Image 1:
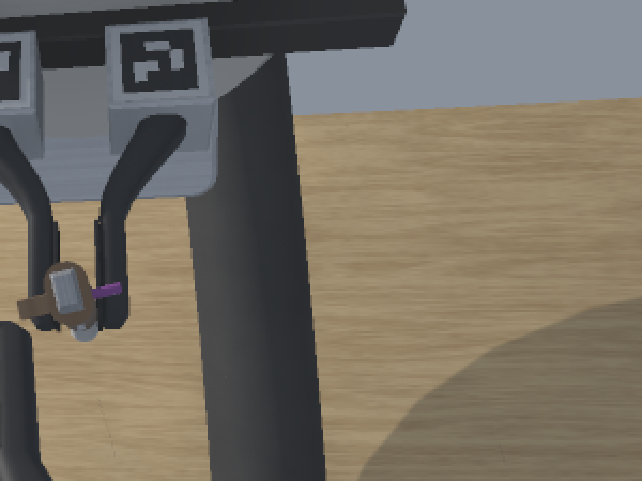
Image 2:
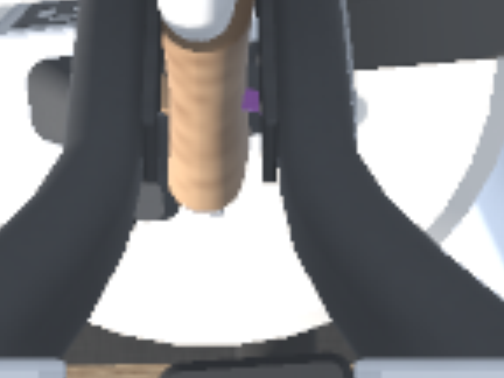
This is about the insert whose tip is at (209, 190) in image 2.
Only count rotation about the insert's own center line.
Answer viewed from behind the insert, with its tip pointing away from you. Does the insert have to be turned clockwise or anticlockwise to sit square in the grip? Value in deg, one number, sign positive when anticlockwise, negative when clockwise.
11
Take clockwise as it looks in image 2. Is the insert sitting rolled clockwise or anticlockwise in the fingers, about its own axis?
clockwise
